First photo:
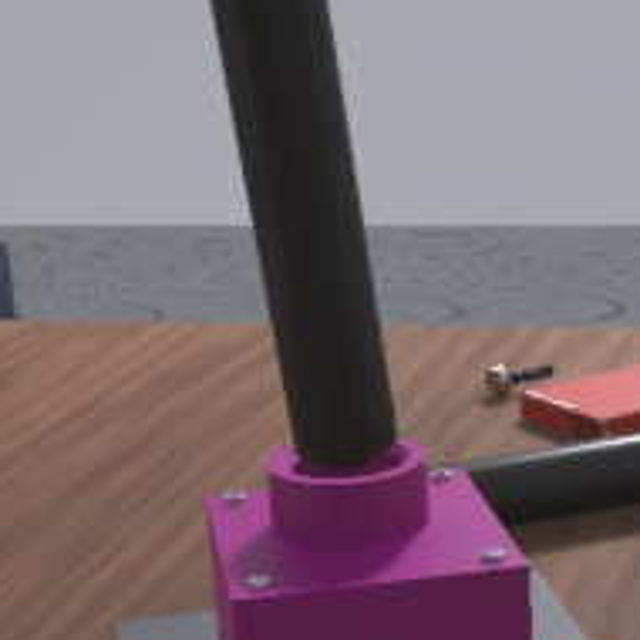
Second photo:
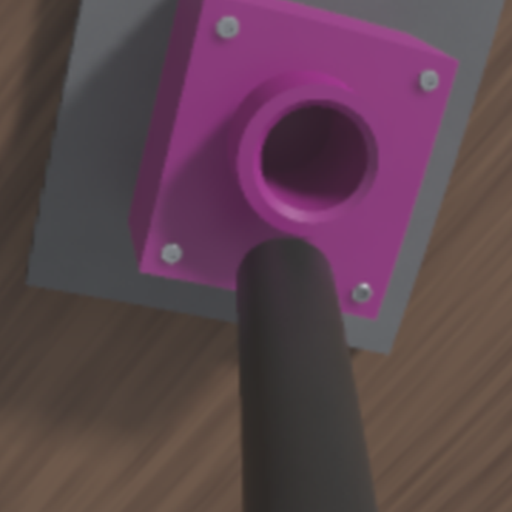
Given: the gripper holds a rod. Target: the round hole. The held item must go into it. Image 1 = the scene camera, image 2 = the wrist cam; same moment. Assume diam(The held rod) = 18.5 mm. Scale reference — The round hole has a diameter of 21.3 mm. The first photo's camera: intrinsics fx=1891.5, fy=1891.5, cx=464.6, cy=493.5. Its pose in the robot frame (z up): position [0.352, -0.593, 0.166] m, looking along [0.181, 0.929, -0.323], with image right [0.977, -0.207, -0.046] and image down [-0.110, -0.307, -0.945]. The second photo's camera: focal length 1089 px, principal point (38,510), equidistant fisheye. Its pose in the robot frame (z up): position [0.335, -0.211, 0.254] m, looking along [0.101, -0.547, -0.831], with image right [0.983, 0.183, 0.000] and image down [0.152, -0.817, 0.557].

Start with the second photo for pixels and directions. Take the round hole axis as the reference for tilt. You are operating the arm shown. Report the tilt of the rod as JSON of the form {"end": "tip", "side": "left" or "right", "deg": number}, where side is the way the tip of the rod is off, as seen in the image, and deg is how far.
{"end": "tip", "side": "right", "deg": 8}

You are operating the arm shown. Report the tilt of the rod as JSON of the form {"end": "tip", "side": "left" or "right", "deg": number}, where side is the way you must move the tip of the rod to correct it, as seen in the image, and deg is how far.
{"end": "tip", "side": "left", "deg": 8}

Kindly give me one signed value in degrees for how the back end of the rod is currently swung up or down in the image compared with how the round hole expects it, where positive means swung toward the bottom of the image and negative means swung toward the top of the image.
+6°

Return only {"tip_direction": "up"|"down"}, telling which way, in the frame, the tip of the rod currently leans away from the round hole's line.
{"tip_direction": "up"}

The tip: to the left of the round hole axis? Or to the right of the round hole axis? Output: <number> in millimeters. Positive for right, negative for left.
-6.1

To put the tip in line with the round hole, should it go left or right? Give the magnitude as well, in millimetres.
Right, 6.1 mm

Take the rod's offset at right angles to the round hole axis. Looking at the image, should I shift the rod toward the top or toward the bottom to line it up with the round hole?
Shift it toward the top of the image.
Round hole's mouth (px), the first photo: (346,458)
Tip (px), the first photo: (348,451)
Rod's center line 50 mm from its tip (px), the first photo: (300,181)
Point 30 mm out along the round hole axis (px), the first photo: (335,303)
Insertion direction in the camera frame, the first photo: [0.05, 0.95, 0.32]
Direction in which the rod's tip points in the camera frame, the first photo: [0.13, 0.88, 0.45]
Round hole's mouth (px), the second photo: (316,161)
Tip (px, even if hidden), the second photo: (284,276)
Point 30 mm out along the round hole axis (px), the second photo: (358,211)
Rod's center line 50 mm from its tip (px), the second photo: (301,429)
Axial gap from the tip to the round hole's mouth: 8.1 mm
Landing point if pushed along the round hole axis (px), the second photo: (276,261)
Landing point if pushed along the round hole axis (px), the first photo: (351,494)
